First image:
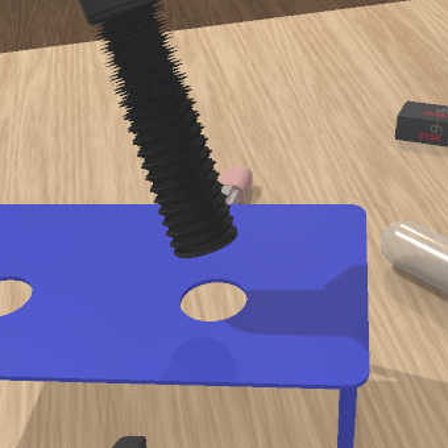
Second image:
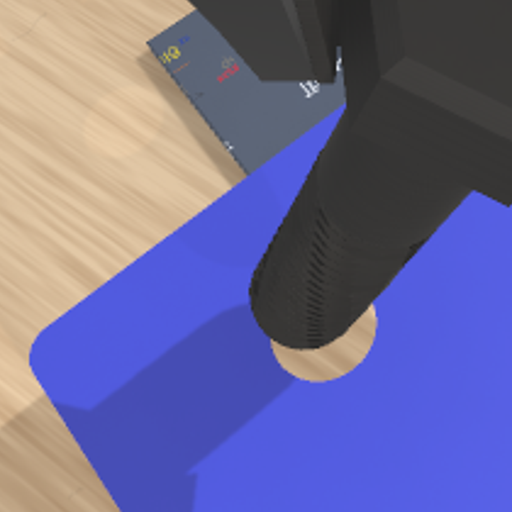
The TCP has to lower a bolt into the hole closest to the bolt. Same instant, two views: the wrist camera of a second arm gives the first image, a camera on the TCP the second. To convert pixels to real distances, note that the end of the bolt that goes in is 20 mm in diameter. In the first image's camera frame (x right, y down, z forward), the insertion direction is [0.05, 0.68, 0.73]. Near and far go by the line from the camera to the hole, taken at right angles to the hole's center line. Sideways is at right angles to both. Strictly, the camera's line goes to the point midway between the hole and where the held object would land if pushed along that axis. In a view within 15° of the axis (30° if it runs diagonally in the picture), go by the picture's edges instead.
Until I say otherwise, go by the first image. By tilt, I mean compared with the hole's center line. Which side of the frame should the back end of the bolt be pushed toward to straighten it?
Right

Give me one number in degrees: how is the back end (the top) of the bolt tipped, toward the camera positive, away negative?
-17.9°

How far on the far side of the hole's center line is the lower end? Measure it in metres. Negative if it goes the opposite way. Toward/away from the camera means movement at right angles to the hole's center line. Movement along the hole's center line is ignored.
0.0000
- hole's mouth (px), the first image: (213, 299)
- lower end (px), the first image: (206, 244)
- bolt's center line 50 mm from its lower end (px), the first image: (142, 59)
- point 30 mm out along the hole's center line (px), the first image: (201, 213)
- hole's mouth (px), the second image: (322, 326)
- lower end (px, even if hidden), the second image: (303, 296)
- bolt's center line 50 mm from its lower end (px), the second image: (367, 206)
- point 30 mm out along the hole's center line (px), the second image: (293, 277)
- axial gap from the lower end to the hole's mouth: 0.0198 m
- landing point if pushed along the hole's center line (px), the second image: (322, 327)
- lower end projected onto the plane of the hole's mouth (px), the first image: (213, 299)

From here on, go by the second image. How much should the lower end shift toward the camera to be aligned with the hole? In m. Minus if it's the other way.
-0.0001

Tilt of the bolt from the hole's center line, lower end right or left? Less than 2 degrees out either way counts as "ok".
left

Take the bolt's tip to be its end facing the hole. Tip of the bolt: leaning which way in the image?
Left
